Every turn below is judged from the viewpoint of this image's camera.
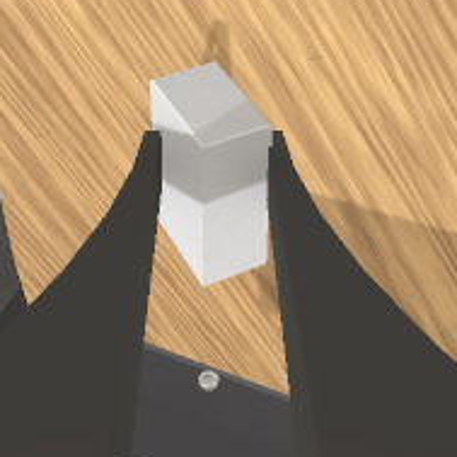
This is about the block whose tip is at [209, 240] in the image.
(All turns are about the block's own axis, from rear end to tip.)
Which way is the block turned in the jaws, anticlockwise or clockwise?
anticlockwise
